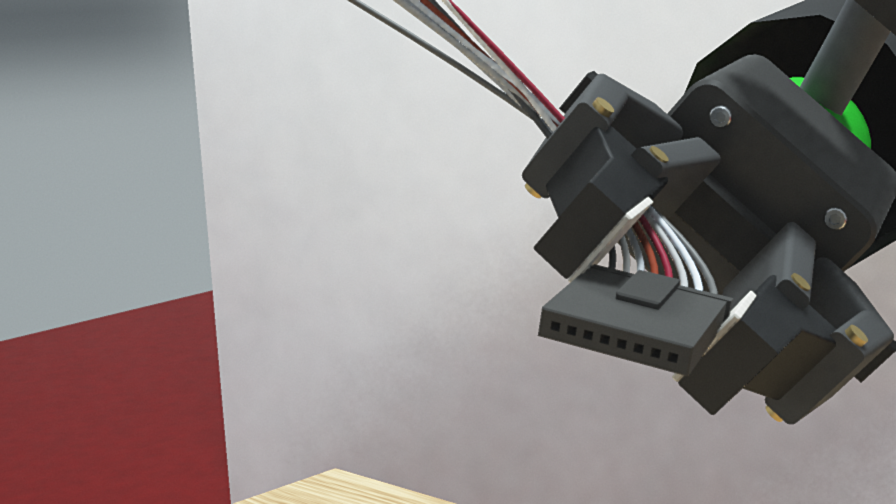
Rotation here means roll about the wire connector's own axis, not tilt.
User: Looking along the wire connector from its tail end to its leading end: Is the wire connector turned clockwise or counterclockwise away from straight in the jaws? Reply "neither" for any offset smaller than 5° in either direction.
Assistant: Clockwise
